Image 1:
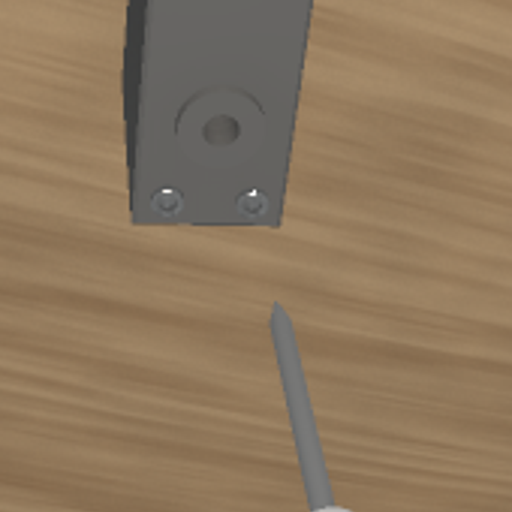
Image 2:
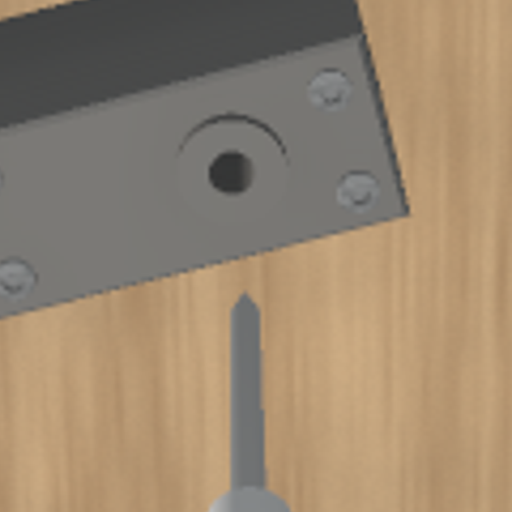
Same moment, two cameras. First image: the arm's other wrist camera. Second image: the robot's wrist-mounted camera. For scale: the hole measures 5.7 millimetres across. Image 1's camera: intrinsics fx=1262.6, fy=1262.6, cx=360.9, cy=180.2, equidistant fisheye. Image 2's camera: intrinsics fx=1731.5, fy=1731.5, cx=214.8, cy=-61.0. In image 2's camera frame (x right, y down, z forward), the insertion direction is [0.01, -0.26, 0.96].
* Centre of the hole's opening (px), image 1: [221, 130]
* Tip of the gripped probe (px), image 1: [275, 302]
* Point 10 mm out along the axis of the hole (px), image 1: [228, 165]
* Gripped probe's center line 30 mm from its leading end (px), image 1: [313, 466]
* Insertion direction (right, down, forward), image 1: [-0.19, -0.54, 0.82]
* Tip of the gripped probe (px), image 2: [245, 293]
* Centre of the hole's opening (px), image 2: [231, 173]
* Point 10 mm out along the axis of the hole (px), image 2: [231, 206]
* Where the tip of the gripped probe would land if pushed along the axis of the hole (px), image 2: [242, 144]
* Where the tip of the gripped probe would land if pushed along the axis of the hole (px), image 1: [241, 144]
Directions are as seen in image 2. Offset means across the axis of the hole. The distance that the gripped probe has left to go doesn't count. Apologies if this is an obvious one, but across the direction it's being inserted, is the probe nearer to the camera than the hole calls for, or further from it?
nearer
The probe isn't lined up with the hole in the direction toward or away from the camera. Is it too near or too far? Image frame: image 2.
Too near
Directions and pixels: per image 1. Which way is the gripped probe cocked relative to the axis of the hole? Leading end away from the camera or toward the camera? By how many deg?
0 deg
